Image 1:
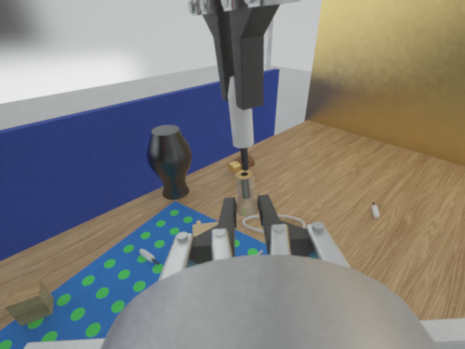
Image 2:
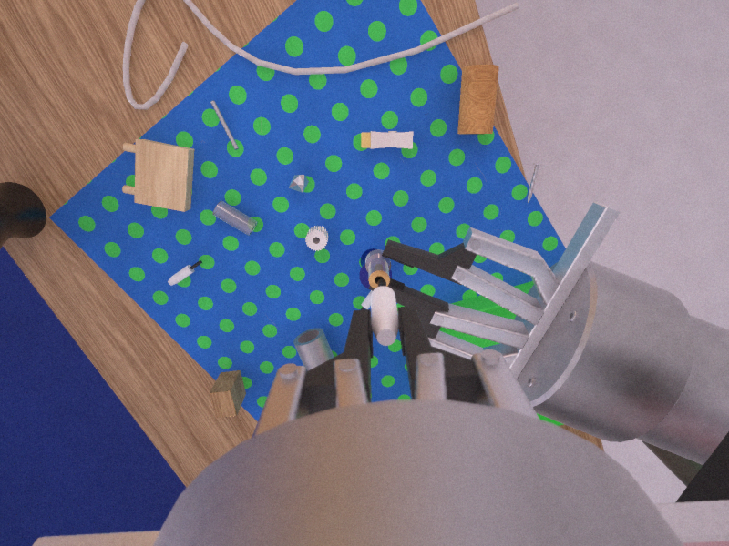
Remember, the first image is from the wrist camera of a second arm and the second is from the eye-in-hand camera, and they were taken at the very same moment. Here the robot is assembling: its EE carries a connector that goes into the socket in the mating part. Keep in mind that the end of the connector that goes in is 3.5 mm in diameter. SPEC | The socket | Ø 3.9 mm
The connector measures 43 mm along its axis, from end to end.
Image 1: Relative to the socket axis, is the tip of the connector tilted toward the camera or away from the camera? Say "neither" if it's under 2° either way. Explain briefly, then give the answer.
Tip at [245, 169]
20 mm back along its center line: [242, 131]
If it were straight, that would be at [242, 131]
The difference has a component of 0.0 px away from the camera
At about 0.88 px/mm, that's 0.0 / 0.88 = 0.0 mm
Its back end leans asin(0.0 / 20) = 0° that way
So: neither
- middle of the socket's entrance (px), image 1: [244, 174]
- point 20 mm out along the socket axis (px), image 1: [241, 136]
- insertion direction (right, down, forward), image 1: [0.10, 0.84, 0.53]
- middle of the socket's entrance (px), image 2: [379, 280]
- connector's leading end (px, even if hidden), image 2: [381, 282]
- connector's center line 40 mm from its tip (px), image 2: [385, 332]
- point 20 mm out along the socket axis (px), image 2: [380, 301]
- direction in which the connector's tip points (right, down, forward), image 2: [0.01, -0.39, 0.92]
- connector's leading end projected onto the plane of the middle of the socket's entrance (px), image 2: [381, 279]
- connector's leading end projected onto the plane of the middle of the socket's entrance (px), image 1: [245, 174]
